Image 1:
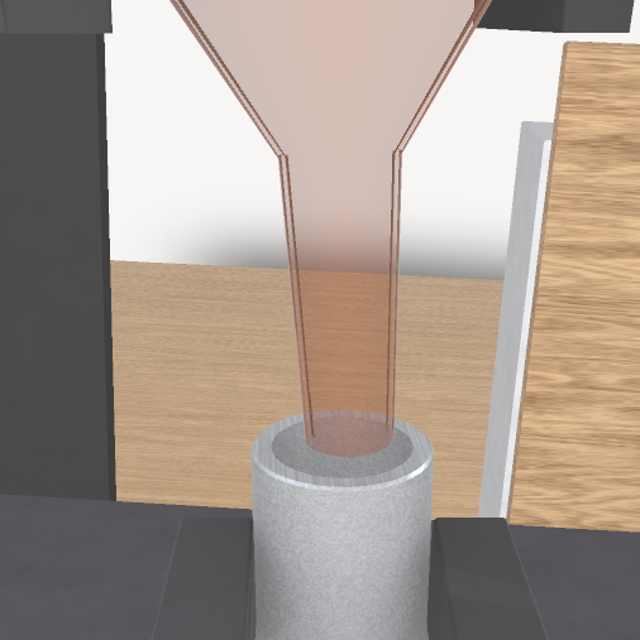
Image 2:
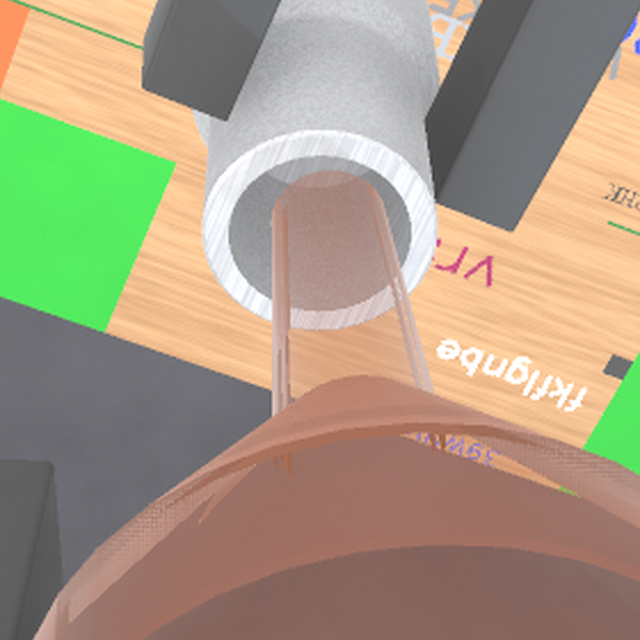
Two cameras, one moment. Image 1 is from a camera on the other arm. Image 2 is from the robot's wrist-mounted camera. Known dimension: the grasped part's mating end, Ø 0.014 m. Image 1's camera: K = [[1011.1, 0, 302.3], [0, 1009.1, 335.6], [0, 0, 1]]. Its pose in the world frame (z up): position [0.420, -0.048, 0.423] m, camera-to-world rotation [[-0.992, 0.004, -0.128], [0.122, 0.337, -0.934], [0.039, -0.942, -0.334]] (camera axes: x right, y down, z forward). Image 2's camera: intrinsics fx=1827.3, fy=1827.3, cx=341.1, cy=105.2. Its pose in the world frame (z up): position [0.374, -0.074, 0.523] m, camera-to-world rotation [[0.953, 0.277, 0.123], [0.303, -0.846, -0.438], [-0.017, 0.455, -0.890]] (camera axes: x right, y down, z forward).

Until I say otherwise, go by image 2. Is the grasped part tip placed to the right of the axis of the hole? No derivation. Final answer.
Yes
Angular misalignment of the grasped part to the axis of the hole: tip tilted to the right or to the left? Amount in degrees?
Left, 3 degrees
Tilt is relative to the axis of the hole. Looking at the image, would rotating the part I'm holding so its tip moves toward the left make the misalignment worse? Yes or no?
Yes
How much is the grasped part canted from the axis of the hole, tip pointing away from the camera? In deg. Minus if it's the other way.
1
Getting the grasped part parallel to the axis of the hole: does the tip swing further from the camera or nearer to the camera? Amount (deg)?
Nearer, 1 degree
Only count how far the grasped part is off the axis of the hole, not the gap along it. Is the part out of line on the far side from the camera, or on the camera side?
On the camera side, 4 mm.
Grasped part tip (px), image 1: [349, 435]
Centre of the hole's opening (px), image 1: [341, 445]
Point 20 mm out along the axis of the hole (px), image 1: [342, 299]
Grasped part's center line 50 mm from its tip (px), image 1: [335, 22]
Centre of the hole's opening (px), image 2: [320, 235]
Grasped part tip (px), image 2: [328, 220]
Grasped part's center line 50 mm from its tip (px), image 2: [375, 567]
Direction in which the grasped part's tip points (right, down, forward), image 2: [-0.08, -0.46, 0.89]
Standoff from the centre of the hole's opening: 3 mm
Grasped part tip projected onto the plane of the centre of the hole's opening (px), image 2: [328, 203]
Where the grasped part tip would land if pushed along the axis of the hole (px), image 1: [349, 457]
